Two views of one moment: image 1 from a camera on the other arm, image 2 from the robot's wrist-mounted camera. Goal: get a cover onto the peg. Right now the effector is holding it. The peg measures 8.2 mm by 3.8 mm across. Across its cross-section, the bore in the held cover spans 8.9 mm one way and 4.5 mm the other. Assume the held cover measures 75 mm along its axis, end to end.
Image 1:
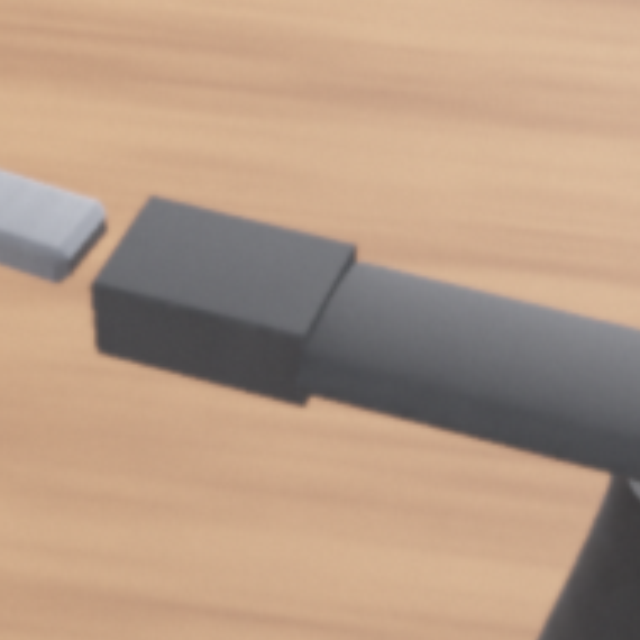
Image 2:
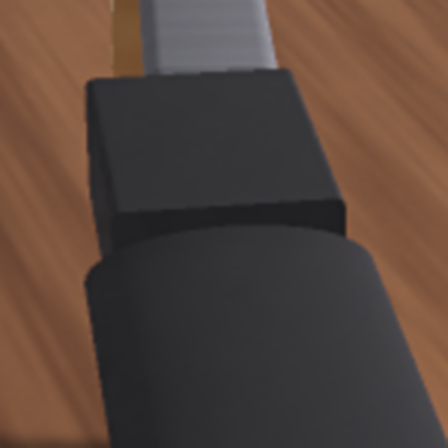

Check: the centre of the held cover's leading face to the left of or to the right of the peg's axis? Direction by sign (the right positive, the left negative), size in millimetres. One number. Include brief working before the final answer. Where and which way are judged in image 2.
Leading end at [190, 133], peg at [213, 102]
Gap along the axis ≈ 4.1 mm
Pushed straight on, it lands at [187, 104]
Its miss has a component of 26.3 px to the left
Scale that way ≈ 16.39 px/mm
Offset = 26.3 / 16.39 = 1.6 mm
Answer: -1.6
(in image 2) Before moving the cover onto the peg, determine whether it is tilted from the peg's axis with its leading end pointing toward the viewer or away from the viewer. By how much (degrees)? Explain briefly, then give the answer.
If it were straight, the cover would be seen about 25° from end-on
It's seen about 25° from end-on
Its tail end leans 25 - 25 = 0°
Answer: 0°
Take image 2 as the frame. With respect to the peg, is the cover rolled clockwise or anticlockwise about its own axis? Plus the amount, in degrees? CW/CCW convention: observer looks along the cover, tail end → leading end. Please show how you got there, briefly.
Across its leading end, its midline runs from [86, 139] to [292, 127]
Matched to the peg, that would run from [86, 138] to [292, 128]
So it's rolled about 1° anticlockwise
Answer: anticlockwise, 1°
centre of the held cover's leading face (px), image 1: [122, 273]
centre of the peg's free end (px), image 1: [88, 245]
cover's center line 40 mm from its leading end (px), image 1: [590, 391]
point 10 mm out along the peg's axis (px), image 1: [195, 280]
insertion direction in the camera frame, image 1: [-0.91, -0.28, 0.31]
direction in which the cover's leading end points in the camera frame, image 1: [-0.94, -0.22, 0.27]
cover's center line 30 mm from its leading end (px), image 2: [261, 384]
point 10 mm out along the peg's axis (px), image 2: [222, 173]
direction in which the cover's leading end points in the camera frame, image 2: [-0.16, -0.50, 0.85]
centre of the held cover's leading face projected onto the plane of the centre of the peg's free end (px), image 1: [79, 258]
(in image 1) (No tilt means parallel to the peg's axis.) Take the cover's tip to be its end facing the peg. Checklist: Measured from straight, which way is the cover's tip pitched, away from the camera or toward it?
The tip is pitched 2° toward the camera.
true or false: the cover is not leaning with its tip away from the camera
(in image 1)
true
